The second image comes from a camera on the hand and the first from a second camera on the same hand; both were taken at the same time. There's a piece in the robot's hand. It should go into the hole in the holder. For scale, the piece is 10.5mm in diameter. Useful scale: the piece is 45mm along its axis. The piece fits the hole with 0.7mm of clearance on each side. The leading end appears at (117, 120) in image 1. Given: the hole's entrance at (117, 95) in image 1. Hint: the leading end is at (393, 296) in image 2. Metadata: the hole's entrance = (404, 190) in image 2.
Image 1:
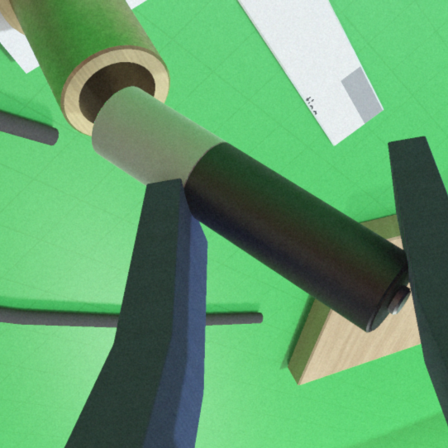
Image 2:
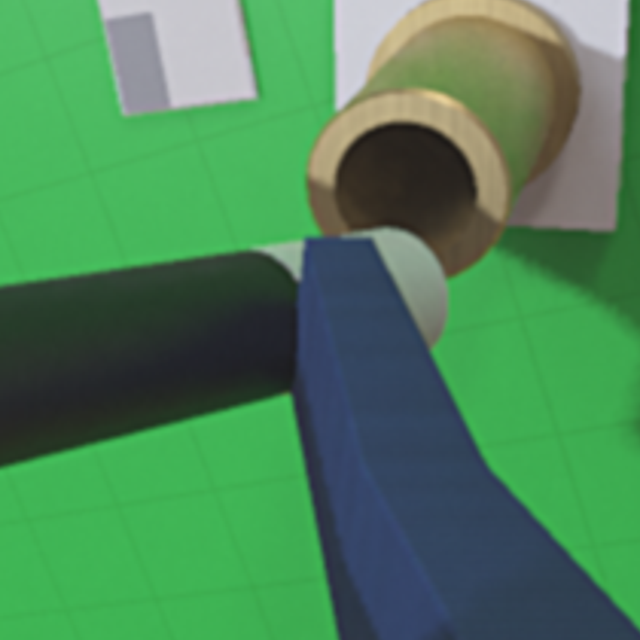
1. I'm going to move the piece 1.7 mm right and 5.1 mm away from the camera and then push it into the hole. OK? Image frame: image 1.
Not yet. Swing the piece's rear end 25 degrees left and 10 degrees towards the camera, pivoting on its leading end. Then make that move, and guide it straight in.
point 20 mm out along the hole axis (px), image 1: (168, 187)
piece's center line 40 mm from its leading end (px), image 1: (365, 278)
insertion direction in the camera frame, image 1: [-0.44, -0.71, 0.54]
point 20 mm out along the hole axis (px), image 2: (342, 279)
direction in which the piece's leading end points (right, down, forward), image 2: [0.73, -0.12, 0.67]
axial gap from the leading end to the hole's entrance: 9.8 mm
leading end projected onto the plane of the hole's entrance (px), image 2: (419, 252)
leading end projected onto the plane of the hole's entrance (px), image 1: (94, 76)
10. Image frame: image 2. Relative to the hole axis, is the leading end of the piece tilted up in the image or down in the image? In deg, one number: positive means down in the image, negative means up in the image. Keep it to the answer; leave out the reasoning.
9
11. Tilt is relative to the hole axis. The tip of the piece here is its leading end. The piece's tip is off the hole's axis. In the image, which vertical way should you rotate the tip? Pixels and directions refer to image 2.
Up
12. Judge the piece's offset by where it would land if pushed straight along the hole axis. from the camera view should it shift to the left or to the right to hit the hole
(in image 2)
to the left
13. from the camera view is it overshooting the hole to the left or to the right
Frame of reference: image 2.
to the right
